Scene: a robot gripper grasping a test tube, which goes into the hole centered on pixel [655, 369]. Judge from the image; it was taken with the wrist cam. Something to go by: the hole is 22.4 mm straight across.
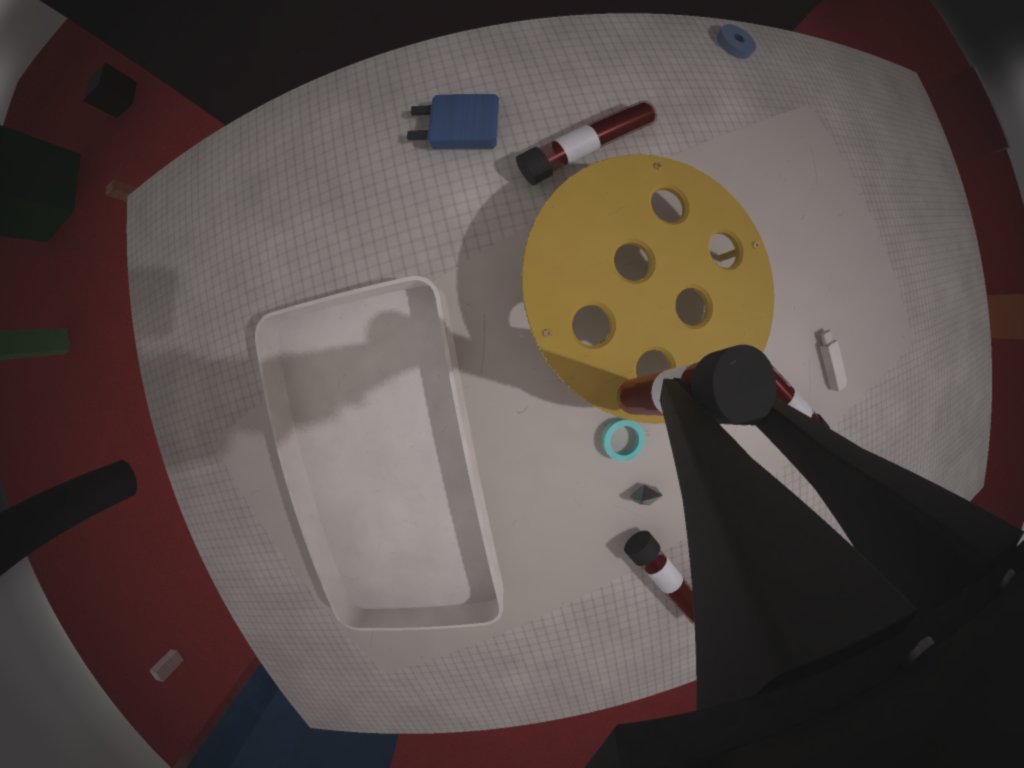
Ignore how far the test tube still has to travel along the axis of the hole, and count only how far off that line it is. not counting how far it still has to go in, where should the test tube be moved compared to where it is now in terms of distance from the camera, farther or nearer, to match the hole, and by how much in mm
farther, 10.6 mm
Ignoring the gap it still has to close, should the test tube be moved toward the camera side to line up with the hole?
No
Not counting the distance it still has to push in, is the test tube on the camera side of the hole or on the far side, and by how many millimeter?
On the camera side, 10.6 mm.
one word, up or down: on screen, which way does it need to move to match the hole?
up
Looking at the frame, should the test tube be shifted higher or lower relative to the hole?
Higher
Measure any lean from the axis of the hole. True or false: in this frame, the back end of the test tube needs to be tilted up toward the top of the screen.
False
